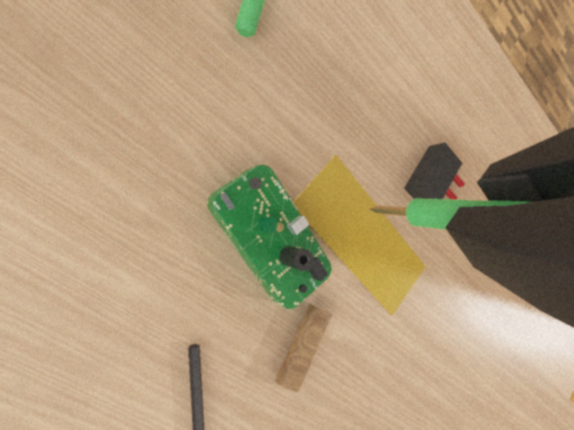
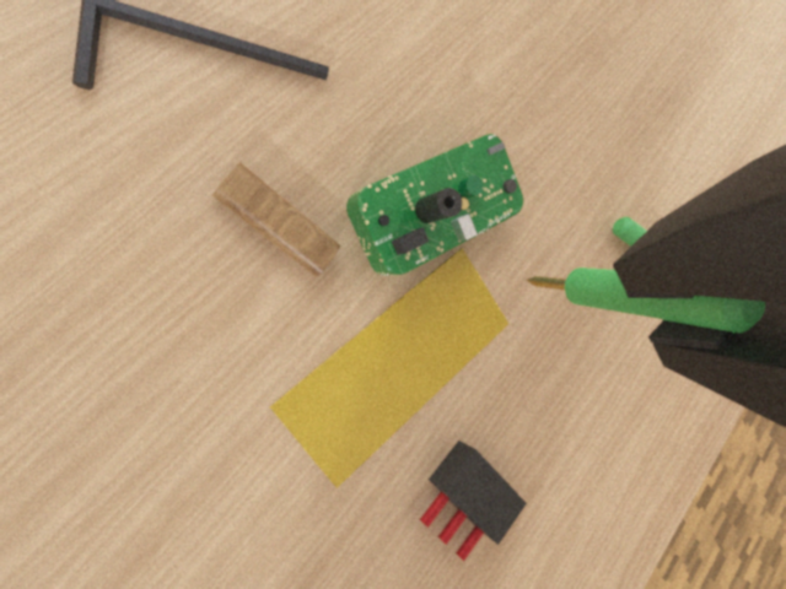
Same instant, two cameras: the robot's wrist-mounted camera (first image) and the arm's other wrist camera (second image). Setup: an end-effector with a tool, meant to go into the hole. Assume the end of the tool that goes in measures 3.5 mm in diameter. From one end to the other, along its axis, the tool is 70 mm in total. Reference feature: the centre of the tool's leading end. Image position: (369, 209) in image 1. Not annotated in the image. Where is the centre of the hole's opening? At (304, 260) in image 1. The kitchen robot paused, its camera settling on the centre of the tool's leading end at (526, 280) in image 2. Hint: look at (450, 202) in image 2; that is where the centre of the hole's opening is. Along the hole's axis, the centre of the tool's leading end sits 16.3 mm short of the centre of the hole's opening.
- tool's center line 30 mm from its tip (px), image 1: (428, 213)
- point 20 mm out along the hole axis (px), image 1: (327, 266)
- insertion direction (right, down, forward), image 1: [-0.42, -0.01, 0.91]
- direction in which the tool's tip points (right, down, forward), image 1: [-0.51, -0.07, 0.86]
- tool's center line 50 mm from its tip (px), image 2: (659, 295)
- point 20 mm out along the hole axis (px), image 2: (484, 190)
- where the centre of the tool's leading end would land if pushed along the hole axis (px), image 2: (496, 281)
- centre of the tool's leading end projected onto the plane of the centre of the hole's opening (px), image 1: (347, 209)

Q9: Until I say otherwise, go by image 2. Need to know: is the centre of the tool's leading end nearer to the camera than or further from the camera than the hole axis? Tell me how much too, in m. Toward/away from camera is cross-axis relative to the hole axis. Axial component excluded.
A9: further, 0.014 m

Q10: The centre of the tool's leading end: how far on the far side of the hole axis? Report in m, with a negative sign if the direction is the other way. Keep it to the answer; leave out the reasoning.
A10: 0.014

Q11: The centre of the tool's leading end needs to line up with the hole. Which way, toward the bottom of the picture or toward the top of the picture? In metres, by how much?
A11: up, 0.030 m

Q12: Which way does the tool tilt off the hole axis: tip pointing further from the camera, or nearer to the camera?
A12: further

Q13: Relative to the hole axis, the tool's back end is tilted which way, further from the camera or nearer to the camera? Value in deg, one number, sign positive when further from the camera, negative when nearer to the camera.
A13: -5

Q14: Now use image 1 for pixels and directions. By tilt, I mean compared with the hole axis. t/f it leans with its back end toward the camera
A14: false
